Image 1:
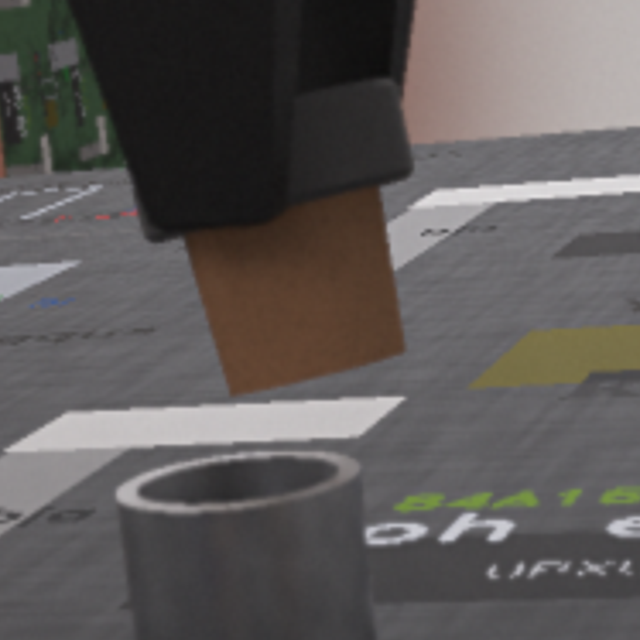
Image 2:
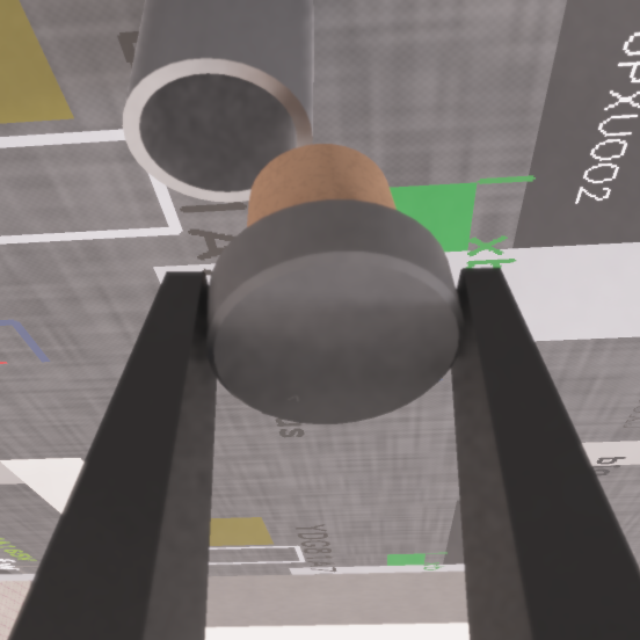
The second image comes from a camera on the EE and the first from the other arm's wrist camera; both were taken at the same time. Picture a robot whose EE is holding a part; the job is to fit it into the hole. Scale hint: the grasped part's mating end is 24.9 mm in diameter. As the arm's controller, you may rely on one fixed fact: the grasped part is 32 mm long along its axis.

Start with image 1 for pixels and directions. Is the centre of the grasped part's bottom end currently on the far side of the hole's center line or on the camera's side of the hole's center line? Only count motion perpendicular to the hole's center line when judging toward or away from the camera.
Far side

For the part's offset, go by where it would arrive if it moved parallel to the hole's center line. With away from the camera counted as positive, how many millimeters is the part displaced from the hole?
13.0 mm

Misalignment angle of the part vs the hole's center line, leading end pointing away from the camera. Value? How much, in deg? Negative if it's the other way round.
-8

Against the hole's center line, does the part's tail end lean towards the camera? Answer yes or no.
No

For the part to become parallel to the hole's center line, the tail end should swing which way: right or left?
Right

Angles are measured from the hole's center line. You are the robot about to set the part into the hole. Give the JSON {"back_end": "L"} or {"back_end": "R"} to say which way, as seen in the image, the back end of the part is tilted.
{"back_end": "L"}

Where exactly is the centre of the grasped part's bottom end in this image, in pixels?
[317, 373]

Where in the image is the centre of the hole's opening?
[237, 479]

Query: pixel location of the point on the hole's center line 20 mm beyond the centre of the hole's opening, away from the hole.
[219, 315]

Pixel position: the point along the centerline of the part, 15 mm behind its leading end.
[290, 253]

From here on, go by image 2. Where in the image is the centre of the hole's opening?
[218, 138]

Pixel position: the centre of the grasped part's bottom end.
[319, 204]

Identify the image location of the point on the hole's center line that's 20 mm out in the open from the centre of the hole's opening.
[209, 233]

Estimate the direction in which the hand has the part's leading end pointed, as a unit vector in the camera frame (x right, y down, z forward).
[-0.07, -0.75, 0.65]

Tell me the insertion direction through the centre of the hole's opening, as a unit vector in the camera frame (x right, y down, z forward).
[0.00, -0.86, 0.51]

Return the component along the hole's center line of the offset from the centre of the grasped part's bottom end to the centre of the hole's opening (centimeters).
0.95 cm

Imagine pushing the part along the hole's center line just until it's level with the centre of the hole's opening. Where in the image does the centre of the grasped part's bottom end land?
[319, 162]

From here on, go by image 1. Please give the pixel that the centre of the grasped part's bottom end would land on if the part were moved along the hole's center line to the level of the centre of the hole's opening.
[325, 448]

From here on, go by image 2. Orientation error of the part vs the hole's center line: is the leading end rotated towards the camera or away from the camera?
Away

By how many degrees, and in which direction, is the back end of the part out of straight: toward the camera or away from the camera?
10°, toward the camera
